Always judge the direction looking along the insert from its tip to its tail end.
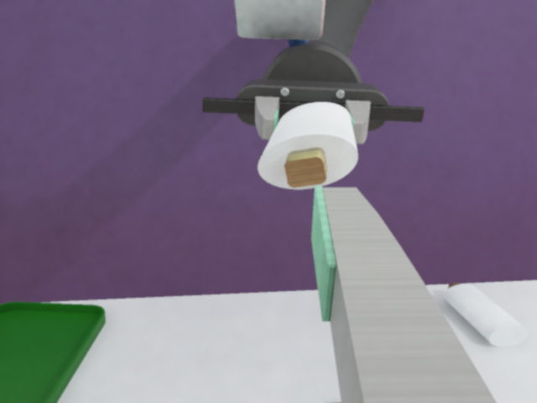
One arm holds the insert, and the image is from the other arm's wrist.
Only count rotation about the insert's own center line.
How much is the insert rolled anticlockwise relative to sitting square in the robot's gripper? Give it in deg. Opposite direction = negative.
13
